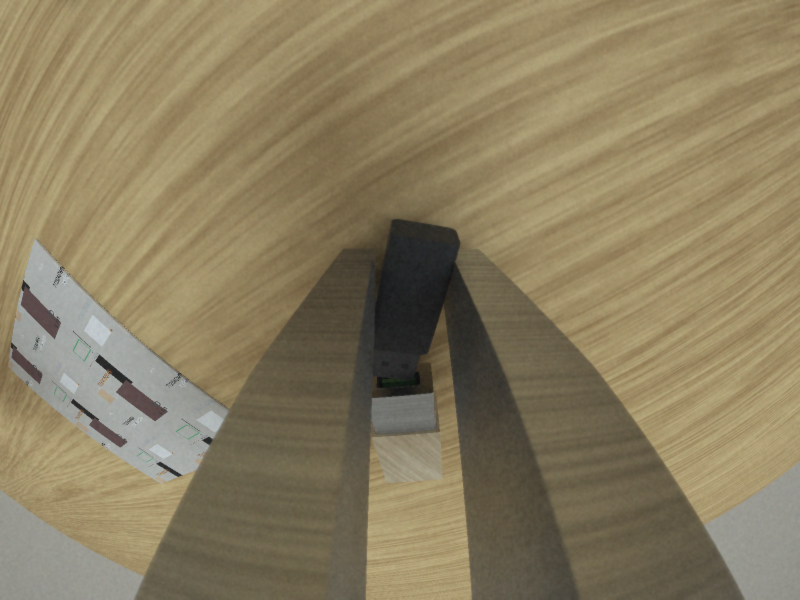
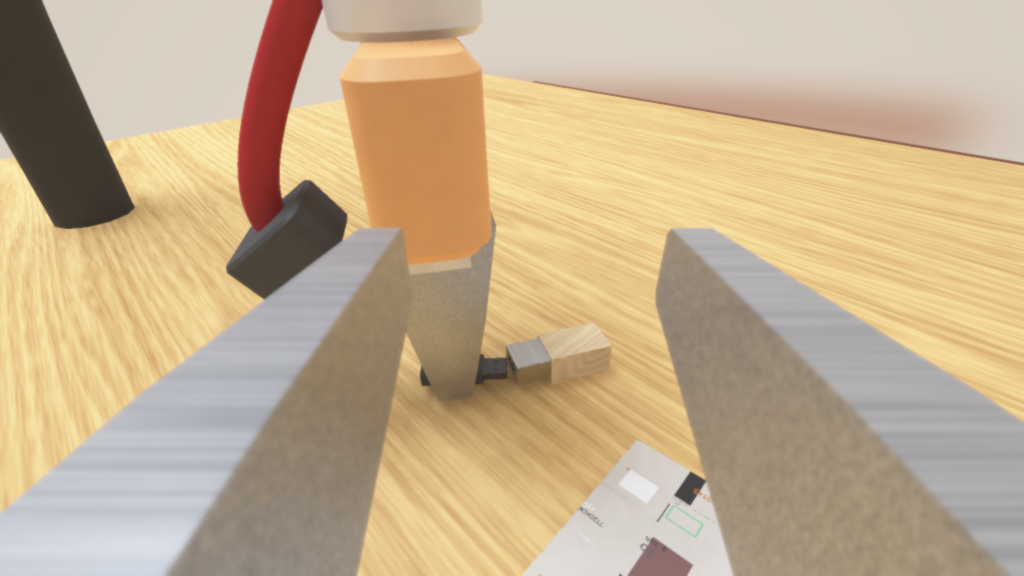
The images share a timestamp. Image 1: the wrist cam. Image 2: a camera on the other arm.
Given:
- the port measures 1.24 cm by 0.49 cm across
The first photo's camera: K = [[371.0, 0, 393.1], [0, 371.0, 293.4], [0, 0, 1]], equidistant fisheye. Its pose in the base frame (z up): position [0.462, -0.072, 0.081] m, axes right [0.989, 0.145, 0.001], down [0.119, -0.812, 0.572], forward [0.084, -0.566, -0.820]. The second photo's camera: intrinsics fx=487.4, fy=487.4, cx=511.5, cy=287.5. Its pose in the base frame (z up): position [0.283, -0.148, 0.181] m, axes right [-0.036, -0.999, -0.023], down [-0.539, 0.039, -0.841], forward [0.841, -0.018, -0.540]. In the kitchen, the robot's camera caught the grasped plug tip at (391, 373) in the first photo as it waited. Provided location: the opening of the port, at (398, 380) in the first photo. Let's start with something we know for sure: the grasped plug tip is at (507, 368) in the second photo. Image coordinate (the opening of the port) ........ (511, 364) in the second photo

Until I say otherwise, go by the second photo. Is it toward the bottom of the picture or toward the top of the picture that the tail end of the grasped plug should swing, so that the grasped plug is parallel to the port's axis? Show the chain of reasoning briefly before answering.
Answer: Tip at (507, 368)
30 mm back along its center line: (449, 370)
If it were straight, that would be at (450, 381)
The difference has a component of 11.4 px toward the top of the picture
At about 1.98 px/mm, that's 11.4 / 1.98 = 5.8 mm
Its tail end leans asin(5.8 / 30) = 11° that way, so its tip points toward the bottom of the picture
So: Down
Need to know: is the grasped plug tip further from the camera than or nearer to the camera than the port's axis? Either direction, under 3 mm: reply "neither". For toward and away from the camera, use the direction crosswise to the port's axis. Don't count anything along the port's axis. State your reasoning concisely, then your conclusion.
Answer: The second photo: tip at (507, 368), port at (511, 364)
The first photo: tip at (391, 373), port at (398, 380)
Let g be the gap along the axis, d the offset away from the second photo's camera, and s the offset downward in the second photo
s ≈ 1.2 mm
In the second photo it looks 2.6 mm out along the axis: 0.98 g + 0.21 d = 2.6
In the first photo it looks -1.5 mm across the axis (right is positive): 0.81 d - 0.59 s = -1.5
Solving: g = 2.9 mm, d = -1.0 mm
So: neither
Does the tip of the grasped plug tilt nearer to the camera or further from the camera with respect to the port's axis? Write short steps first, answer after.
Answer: If it were straight, the grasped plug would be seen about 78° from end-on
It's seen about 91° from end-on
Its tail end leans 91 - 78 = 13° further from the camera, so its tip points nearer to the camera
So: Nearer
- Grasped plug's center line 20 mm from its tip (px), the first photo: (404, 318)
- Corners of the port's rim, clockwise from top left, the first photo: (377, 375), (419, 371), (420, 384), (376, 388)
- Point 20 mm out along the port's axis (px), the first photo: (388, 327)
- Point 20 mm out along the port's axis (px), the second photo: (474, 373)
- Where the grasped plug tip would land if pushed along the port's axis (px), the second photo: (512, 366)
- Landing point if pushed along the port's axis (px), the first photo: (393, 379)
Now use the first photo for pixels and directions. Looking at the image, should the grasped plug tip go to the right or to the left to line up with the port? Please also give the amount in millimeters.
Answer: Right, 1.5 mm
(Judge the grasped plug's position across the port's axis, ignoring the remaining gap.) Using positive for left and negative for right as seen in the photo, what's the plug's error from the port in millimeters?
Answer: +1.5 mm
